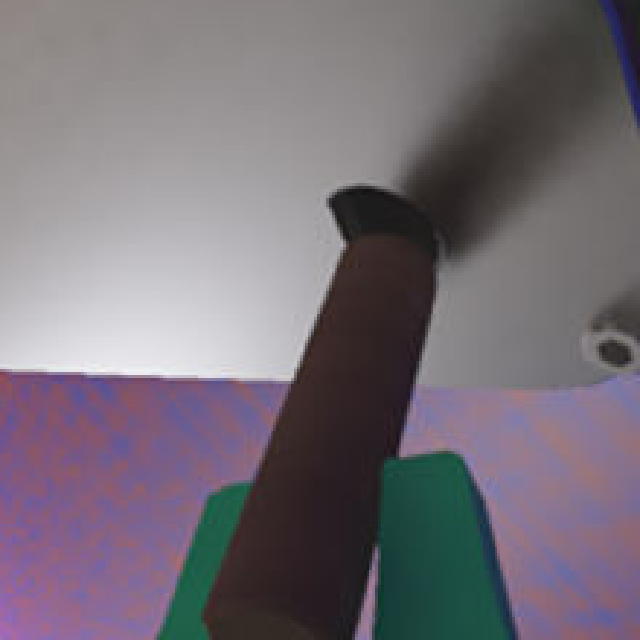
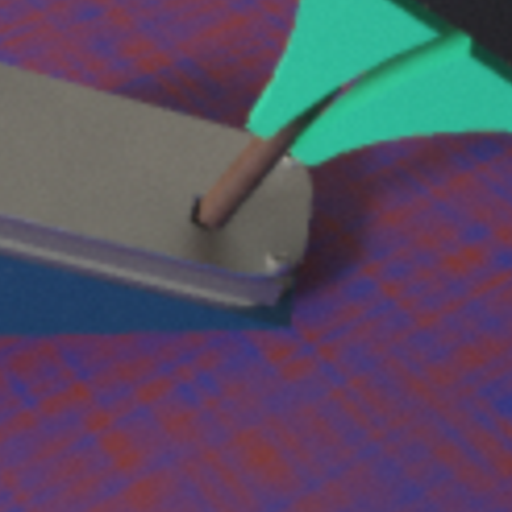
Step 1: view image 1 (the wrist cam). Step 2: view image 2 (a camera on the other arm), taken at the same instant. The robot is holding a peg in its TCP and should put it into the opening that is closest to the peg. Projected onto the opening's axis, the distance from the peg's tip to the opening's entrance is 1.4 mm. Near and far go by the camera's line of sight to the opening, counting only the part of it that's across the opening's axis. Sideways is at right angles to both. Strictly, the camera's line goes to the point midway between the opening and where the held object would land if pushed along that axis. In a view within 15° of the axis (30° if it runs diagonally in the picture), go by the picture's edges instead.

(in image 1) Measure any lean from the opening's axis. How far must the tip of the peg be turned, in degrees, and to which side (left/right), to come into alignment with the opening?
6 degrees, right
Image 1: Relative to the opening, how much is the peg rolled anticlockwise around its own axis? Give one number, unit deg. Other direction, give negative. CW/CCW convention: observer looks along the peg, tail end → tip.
0
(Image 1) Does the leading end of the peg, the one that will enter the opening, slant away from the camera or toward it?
away
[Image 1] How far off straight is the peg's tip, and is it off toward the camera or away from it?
21°, away from the camera
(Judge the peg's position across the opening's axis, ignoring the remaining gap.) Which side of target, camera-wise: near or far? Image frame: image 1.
Far.
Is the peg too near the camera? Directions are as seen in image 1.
No
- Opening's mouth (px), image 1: [380, 238]
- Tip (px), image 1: [385, 279]
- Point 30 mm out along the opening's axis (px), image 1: [165, 592]
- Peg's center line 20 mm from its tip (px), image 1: [333, 446]
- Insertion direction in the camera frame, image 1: [0.40, -0.65, 0.65]
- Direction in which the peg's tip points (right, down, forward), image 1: [0.16, -0.46, 0.87]
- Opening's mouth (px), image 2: [207, 212]
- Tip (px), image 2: [207, 216]
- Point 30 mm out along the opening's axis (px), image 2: [251, 97]
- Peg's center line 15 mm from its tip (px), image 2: [253, 161]
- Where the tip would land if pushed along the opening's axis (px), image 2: [205, 221]
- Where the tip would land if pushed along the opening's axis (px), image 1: [392, 267]
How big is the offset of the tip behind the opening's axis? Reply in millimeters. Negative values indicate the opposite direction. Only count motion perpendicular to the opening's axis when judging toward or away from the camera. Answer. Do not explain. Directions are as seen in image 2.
-2.5
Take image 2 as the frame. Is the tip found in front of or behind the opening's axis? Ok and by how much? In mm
2.5 mm in front
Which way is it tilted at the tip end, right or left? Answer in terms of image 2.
left
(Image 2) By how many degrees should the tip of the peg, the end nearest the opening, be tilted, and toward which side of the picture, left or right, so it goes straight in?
17° to the right
